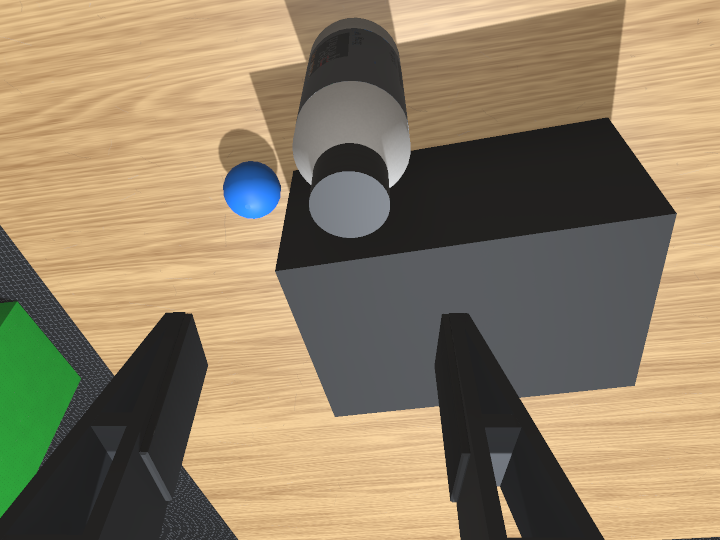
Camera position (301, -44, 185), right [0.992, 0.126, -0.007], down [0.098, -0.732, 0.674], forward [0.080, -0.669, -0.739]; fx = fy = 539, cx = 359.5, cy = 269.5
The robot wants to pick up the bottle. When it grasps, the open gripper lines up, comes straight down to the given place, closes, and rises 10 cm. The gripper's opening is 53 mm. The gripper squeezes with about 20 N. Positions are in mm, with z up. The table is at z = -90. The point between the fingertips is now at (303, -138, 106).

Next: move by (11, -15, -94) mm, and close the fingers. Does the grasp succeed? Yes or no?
Yes

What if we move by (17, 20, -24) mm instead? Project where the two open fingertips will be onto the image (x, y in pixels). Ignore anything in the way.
(289, 213) and (515, 213)

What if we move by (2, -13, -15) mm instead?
(224, 327) and (427, 328)

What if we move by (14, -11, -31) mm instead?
(278, 284) and (466, 284)

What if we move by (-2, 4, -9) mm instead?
(201, 295) and (431, 296)
